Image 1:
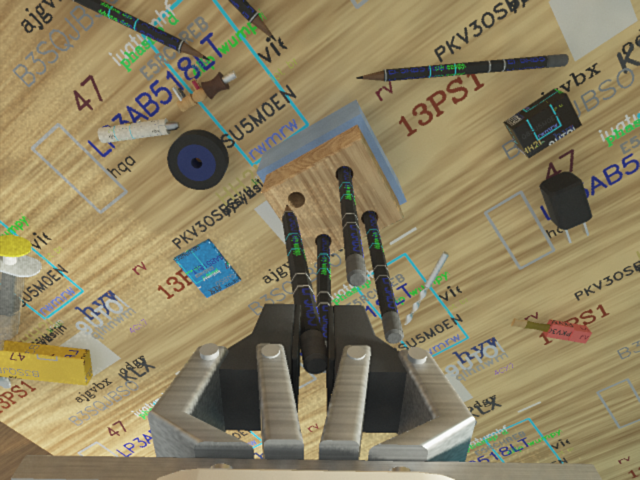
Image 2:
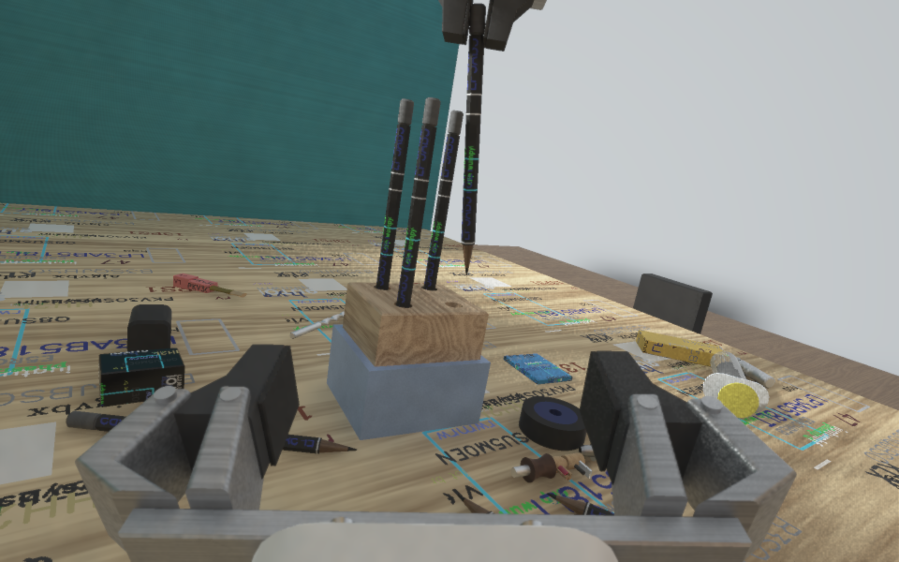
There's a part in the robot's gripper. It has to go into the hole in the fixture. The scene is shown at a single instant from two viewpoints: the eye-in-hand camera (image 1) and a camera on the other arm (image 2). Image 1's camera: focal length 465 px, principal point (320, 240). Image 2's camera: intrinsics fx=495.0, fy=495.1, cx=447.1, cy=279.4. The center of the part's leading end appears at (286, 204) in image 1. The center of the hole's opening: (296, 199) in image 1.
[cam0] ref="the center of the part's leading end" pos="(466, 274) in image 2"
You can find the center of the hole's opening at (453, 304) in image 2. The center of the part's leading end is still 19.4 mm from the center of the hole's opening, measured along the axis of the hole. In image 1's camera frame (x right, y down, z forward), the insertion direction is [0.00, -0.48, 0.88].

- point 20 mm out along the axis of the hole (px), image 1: (294, 215)
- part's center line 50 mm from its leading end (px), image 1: (294, 244)
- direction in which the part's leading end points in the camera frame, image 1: [-0.13, -0.41, 0.90]
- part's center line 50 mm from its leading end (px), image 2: (470, 181)
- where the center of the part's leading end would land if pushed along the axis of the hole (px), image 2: (460, 308)
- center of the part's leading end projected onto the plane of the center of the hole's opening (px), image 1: (289, 190)

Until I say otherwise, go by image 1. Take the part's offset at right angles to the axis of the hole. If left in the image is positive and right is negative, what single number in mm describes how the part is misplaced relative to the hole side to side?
+4.8 mm

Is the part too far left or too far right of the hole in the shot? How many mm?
Left, 4.8 mm

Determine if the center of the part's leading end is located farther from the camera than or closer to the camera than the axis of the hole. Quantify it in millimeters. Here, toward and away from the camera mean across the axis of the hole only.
closer, 5.0 mm

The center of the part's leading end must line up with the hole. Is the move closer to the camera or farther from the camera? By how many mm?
farther, 5.0 mm

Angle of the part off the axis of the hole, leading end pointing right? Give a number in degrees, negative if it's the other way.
-7

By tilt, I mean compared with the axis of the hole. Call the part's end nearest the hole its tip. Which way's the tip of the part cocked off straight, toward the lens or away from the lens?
Away

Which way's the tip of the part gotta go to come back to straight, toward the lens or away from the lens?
Toward
